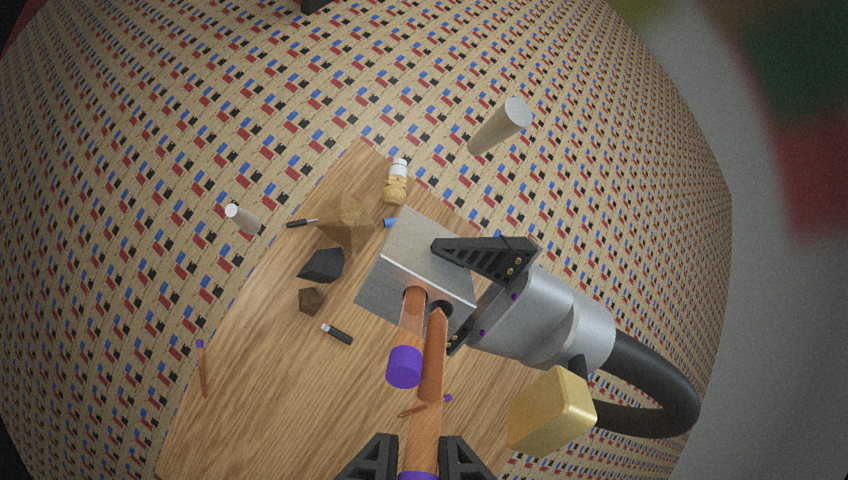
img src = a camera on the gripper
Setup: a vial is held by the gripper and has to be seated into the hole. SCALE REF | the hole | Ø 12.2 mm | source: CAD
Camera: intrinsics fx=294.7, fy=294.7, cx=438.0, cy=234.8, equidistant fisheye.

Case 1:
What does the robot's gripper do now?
Tilt the vial's rear end 3° right and 2° closer to the camera, pivoting on its tip. Move the vial 0.12 cm right and 0.09 cm farther from the camera. Then slide it straight in.
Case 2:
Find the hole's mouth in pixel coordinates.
[440, 309]
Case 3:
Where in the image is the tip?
[438, 309]
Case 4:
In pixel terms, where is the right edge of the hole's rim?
[453, 310]
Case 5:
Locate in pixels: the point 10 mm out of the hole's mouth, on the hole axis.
[440, 322]
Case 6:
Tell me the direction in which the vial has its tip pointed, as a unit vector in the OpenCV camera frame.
[0.07, -0.39, 0.92]
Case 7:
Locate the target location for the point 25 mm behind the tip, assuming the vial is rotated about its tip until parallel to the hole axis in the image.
[437, 343]
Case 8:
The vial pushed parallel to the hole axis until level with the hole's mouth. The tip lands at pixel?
[438, 308]
